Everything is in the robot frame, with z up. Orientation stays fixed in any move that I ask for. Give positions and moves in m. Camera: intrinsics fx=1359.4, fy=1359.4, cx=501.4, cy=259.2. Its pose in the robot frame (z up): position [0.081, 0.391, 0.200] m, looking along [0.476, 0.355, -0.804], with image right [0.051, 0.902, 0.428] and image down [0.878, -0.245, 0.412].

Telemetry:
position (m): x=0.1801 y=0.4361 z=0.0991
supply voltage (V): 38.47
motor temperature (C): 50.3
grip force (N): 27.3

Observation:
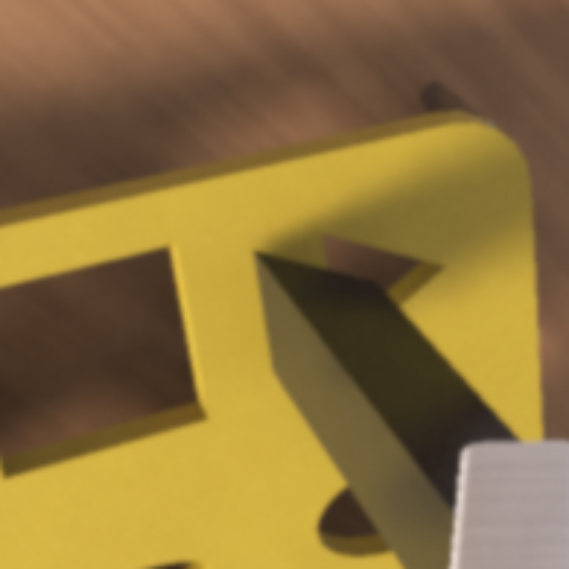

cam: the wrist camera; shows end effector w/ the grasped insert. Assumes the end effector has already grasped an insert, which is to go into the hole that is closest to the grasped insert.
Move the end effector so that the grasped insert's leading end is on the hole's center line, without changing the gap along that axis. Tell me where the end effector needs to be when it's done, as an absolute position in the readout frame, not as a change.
x=0.1809 y=0.4472 z=0.0991
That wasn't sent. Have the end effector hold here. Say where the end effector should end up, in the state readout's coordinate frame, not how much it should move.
x=0.1801 y=0.4361 z=0.0991
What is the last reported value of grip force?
27.3 N
